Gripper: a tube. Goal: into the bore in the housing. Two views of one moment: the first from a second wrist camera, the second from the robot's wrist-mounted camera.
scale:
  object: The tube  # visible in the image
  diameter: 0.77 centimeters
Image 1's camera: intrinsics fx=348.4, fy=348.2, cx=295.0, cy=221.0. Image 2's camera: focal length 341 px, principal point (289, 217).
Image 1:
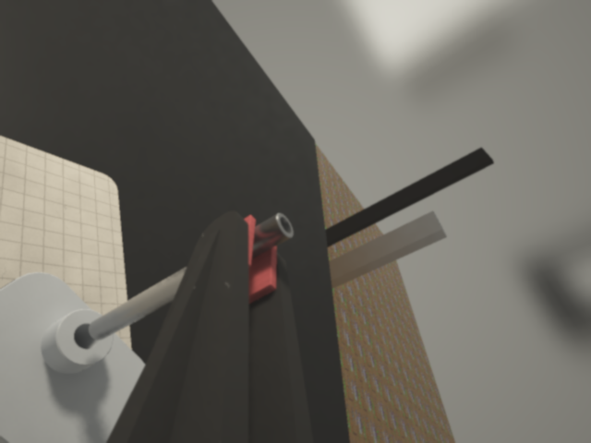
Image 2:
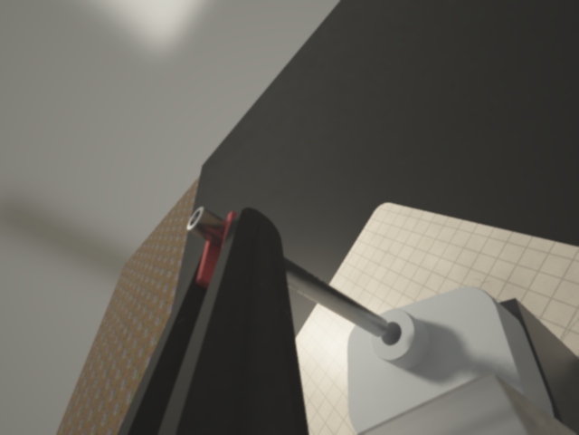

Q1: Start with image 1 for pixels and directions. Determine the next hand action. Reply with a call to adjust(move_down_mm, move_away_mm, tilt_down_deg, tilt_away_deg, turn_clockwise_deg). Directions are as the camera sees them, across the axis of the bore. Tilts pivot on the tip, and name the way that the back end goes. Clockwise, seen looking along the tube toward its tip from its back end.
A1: adjust(-0.1, 0.2, 0, 0, 0)
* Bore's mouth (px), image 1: (87, 336)
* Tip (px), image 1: (99, 329)
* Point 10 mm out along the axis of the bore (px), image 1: (103, 326)
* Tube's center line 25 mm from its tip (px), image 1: (144, 304)
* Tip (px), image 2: (379, 327)
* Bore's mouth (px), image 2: (391, 333)
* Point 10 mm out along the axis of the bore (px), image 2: (375, 324)
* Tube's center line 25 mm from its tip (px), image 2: (337, 302)
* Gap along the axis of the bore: 8 mm
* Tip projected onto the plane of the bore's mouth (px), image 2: (391, 334)
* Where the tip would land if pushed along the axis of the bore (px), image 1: (86, 336)
